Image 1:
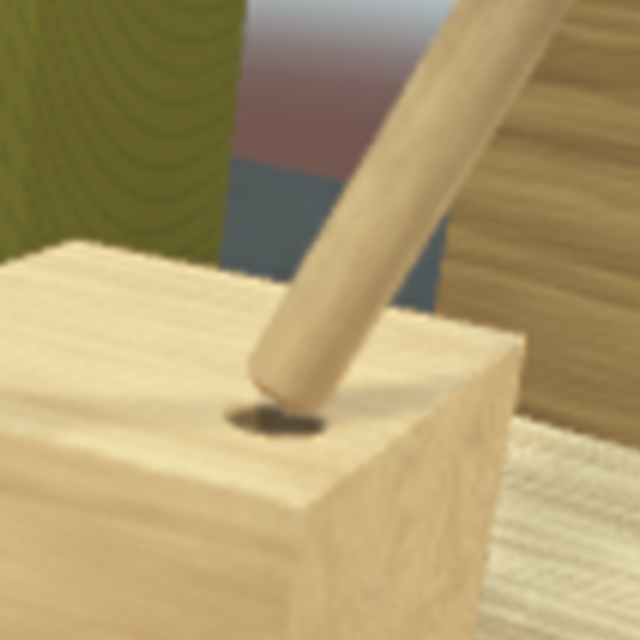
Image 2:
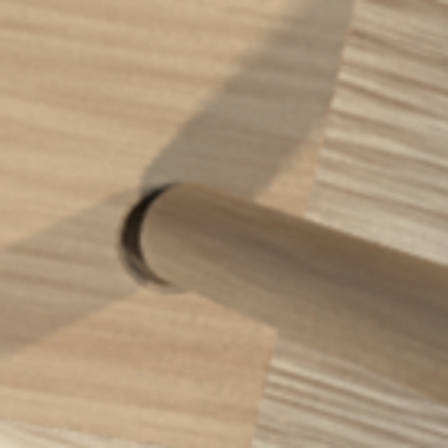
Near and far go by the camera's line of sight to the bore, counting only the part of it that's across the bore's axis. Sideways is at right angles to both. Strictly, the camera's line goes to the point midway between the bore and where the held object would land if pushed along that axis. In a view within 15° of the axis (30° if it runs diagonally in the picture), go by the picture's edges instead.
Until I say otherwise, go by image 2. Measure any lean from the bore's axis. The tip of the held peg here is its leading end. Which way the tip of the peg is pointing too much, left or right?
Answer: It points too much to the left.
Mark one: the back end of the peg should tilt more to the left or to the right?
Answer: left
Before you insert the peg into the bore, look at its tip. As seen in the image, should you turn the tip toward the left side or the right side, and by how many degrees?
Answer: The right side, 21 degrees
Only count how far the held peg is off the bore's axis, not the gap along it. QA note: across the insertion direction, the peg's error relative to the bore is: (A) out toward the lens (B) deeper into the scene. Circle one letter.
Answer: A
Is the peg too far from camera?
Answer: No
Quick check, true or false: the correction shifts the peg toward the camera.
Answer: False
